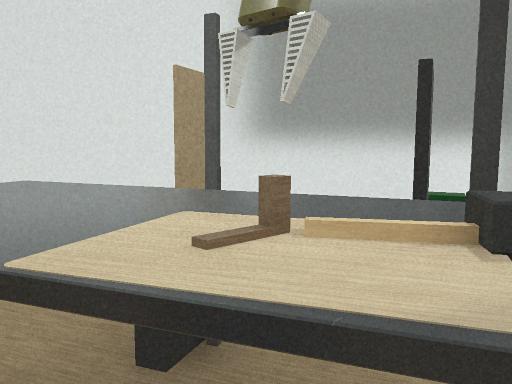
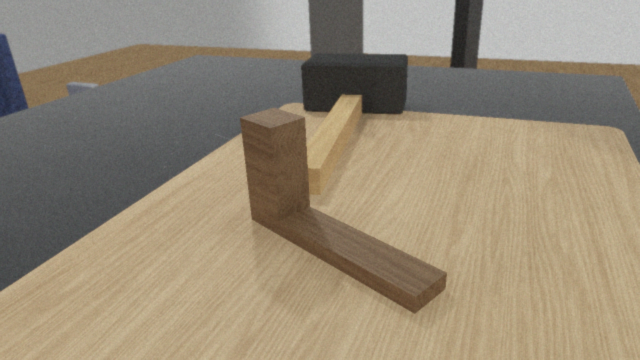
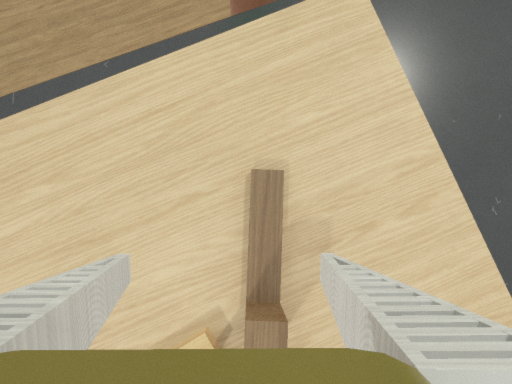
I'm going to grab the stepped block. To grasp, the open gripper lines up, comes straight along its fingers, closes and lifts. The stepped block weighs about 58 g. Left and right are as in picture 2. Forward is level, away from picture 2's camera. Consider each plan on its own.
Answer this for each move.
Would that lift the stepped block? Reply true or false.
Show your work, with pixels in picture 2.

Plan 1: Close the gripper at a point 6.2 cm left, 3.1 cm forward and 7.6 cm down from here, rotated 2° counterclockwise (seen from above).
Open fingertips: (209, 117) and (305, 87)
Their height above the table: 8.3 cm
Way in: clear.
Between the pads: nothing. They close 0.8 cm short of it.
Answer: false

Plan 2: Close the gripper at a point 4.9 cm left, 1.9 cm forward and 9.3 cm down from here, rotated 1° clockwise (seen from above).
Open fingertips: (229, 150) and (328, 116)
Their height above the table: 6.7 cm
Way in: clear.
The fingers overlap it by 0.9 cm from their tips.
Width at the pads: 2.7 cm
Once gripped, the pads press on it head-on.
Weight: about 58 g
Center of mass: (301, 196)
The pads can hold that.
Answer: true

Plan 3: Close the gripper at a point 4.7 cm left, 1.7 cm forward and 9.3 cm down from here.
Open fingertips: (232, 153) and (330, 118)
Their height above the table: 6.6 cm
Way in: clear.
The fingers overlap it by 1.0 cm from their tips.
Width at the pads: 2.7 cm
Once gripped, the pads press on it head-on.
Weight: about 58 g
Center of mass: (301, 196)
The pads can hold that.
Answer: true

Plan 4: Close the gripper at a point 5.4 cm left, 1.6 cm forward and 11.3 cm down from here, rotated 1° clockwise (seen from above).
Open fingertips: (223, 184) and (321, 145)
Their height above the table: 4.7 cm
Way in: clear.
The fingers overlap it by 3.0 cm from their tips.
Width at the pads: 2.8 cm
Once gripped, the pads press on it head-on.
Weight: about 58 g
Center of mass: (301, 196)
The pads can hold that.
Answer: true

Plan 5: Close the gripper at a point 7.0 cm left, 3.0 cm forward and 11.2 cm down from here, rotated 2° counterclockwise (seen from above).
Open fingertips: (204, 174) and (297, 137)
Their height above the table: 4.8 cm
Way in: clear.
The fingers overlap it by 2.6 cm from their tips.
Width at the pads: 2.7 cm
Once gripped, the pads press on it head-on.
Weight: about 58 g
Center of mass: (301, 196)
The pads can hold that.
Answer: true

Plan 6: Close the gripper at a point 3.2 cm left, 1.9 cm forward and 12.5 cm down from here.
Open fingertips: (264, 200) and (352, 159)
Their height above the table: 3.4 cm
Way in: clear.
The fingers overlap it by 4.3 cm from their tips.
Width at the pads: 2.8 cm
Once gripped, the pads press on it head-on.
Weight: about 58 g
Center of mass: (301, 196)
The pads can hold that.
Answer: true

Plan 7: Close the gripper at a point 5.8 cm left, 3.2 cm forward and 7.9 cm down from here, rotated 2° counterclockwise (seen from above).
Open fingertips: (216, 121) and (311, 91)
Their height above the table: 8.0 cm
Way in: clear.
Between the pads: nothing. They close 0.5 cm short of it.
Answer: false
